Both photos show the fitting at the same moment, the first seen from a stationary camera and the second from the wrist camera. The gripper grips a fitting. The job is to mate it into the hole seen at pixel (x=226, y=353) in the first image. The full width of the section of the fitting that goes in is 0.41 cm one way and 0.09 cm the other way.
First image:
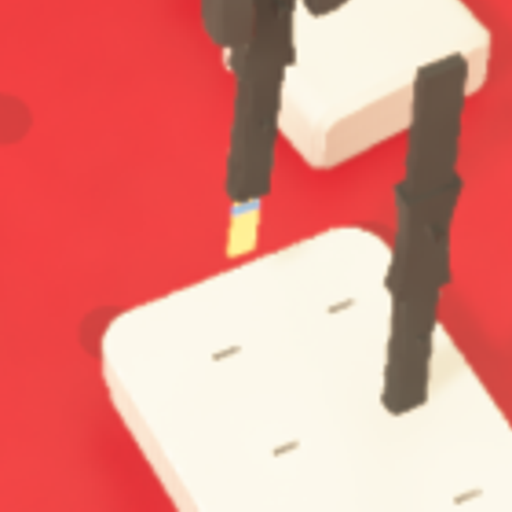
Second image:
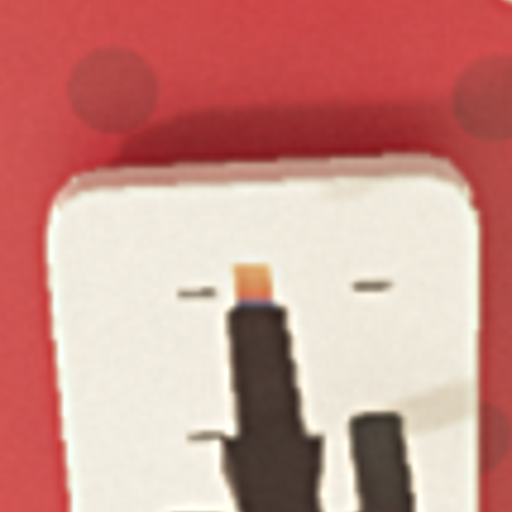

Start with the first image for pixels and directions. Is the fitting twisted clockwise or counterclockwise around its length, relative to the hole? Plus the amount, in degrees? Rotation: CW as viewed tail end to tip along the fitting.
Can't tell exactly from this view: somewhere between 15° clockwise and 16° counterclockwise. I'd look again from closer, or from another side.

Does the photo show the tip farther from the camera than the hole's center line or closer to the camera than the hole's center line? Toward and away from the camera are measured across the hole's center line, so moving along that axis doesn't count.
Farther
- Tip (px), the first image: (240,250)
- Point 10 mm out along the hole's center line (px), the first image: (229,309)
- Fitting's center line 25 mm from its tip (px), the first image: (253,135)
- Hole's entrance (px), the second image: (197,293)
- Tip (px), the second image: (250,267)
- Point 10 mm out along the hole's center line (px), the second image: (196,333)
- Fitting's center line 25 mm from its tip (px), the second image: (263,375)
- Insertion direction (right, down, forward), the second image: [-0.03, -0.47, 0.88]
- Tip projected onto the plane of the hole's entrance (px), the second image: (249,225)
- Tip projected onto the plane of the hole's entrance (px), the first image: (236,298)

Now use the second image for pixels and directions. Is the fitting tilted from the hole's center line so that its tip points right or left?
Left

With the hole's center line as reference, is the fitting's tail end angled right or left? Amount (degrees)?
2° right
